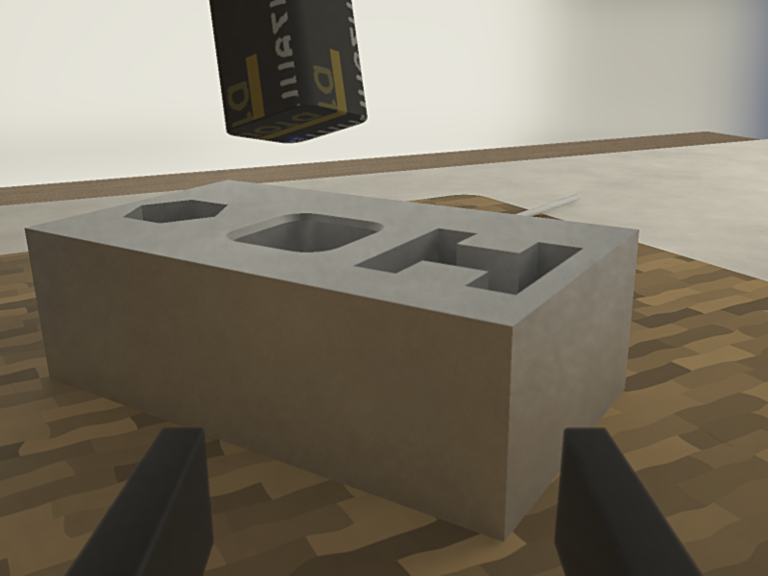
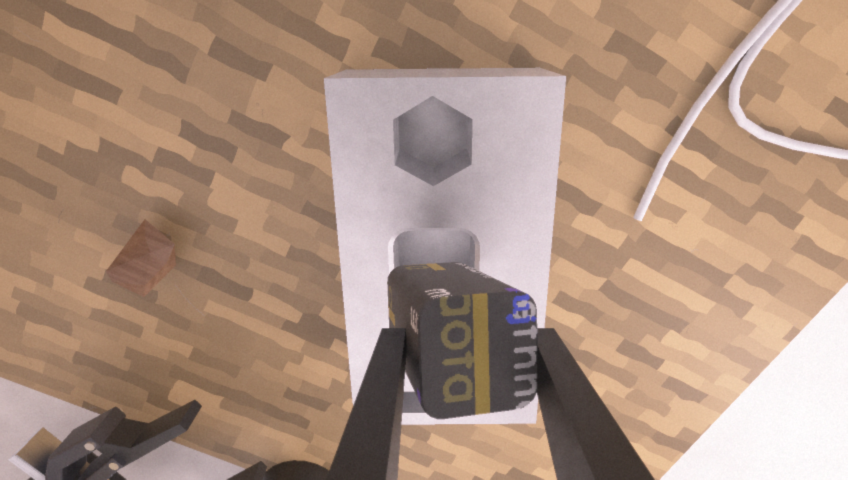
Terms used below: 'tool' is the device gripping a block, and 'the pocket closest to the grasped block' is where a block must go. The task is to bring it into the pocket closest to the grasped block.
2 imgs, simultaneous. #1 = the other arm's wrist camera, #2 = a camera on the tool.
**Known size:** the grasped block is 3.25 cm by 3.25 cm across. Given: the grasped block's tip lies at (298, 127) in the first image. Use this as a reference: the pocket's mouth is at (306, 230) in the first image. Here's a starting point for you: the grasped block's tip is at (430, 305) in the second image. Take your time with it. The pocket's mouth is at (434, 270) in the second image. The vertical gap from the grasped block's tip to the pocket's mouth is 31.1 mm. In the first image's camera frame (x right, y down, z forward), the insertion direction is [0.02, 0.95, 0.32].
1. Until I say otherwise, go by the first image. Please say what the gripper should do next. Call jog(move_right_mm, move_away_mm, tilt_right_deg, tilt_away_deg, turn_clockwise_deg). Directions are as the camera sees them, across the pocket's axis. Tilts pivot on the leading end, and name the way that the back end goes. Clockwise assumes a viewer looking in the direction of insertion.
jog(0.8, 1.0, 5, -21, -1)
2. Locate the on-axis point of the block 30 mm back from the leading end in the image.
(284, 24)
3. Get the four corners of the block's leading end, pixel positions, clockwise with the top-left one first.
(219, 134), (303, 105), (373, 120), (293, 144)
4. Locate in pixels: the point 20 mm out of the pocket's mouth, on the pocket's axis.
(302, 164)
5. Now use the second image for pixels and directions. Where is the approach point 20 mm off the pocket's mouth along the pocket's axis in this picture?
(434, 291)
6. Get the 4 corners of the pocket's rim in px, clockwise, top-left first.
(391, 232), (475, 232), (474, 305), (395, 306)
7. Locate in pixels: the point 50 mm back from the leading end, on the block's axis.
(467, 343)
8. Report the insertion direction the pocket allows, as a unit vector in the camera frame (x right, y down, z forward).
[0.00, -0.38, 0.92]
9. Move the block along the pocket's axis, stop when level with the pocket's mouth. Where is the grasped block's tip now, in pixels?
(431, 270)
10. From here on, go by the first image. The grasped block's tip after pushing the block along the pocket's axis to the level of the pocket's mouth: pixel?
(303, 231)
